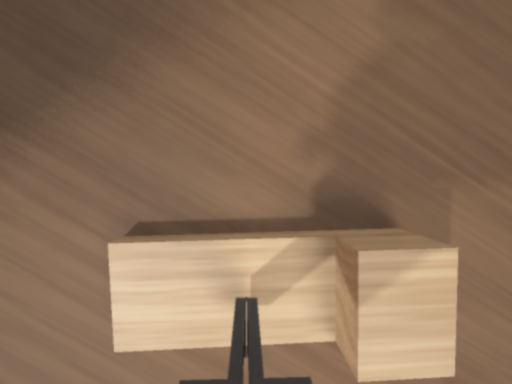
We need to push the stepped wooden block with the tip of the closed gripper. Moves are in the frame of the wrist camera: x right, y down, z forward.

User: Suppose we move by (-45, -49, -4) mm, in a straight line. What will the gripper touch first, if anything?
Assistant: Nothing

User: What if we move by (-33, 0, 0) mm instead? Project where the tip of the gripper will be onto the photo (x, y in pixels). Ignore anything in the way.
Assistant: (177, 312)

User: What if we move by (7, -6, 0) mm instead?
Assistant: (260, 300)

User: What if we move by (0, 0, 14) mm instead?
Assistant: (247, 298)

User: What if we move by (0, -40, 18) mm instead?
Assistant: (247, 222)

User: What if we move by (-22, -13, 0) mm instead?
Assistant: (199, 285)

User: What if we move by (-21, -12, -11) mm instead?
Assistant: (194, 297)
